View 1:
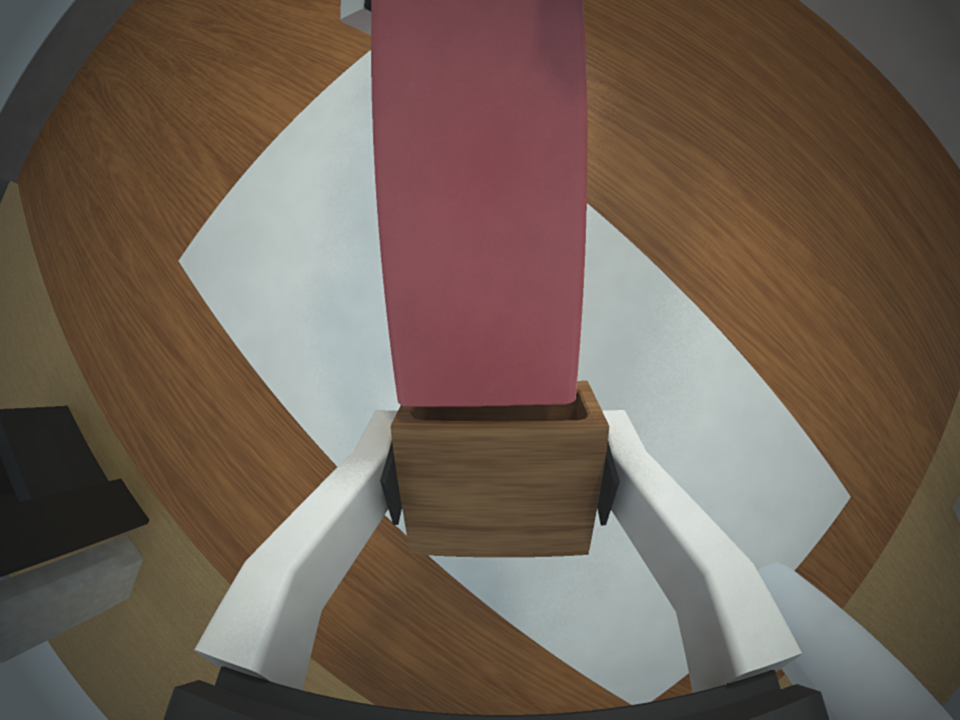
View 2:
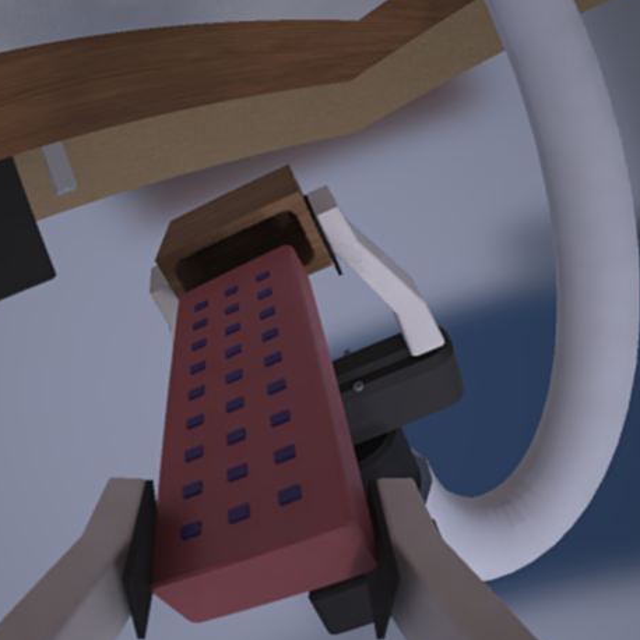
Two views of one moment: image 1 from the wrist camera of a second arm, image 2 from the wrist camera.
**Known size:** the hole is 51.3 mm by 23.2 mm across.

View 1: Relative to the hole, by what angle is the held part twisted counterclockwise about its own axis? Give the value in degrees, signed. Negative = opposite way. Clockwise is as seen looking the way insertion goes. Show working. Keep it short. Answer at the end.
Across its leading end, its midline runs from (405, 389) to (568, 387)
Matched to the hole, that would run from (405, 389) to (568, 388)
So it's rolled about 1° counterclockwise
=> 1
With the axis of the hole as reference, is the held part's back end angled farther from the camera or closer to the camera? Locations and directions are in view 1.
closer
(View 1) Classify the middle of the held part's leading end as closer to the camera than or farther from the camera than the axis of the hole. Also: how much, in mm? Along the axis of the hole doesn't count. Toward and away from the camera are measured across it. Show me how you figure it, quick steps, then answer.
View 1: leading end at (486, 389), hole at (500, 401)
View 2: leading end at (243, 290), hole at (243, 261)
Let g be the gap along the axis, d the offset away from view 1's camera, and s the offset to the right in view 1
s ≈ -3.9 mm
In view 1 it looks 3.6 mm out along the axis: 0.9 g + 0.44 d + 0.01 s = 3.6
In view 2 it looks 10.6 mm out along the axis: 0.36 g - 0.82 d - 0.44 s = 10.6
Solving: g = 7.7 mm, d = -7.5 mm
=> closer, 7.5 mm
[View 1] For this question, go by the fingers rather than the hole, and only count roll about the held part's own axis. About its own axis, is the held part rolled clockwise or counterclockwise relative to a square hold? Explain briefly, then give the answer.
Across its leading end, its midline runs from (405, 389) to (568, 387)
Square in the fingers, that would run from (419, 373) to (565, 407)
So it's rolled about 27° counterclockwise
=> counterclockwise
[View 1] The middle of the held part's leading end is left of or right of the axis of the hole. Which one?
left
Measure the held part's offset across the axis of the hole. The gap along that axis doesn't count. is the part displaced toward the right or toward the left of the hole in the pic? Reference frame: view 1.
toward the left
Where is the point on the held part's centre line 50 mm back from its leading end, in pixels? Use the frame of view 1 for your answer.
(482, 205)
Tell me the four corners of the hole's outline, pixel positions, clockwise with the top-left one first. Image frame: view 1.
(423, 386), (577, 386), (590, 419), (409, 419)
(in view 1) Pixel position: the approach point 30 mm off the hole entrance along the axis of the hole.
(499, 304)
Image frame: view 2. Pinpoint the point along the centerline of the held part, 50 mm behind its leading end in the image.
(249, 369)
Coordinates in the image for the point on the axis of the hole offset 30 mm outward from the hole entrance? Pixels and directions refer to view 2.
(243, 294)
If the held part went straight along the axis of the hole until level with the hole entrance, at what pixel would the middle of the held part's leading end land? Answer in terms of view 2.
(243, 281)
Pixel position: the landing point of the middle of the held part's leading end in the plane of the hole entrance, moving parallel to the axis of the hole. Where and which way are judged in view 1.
(486, 413)
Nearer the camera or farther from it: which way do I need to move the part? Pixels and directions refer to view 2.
Nearer the camera.
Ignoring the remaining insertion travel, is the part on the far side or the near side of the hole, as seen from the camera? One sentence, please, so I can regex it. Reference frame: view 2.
It is on the far side.
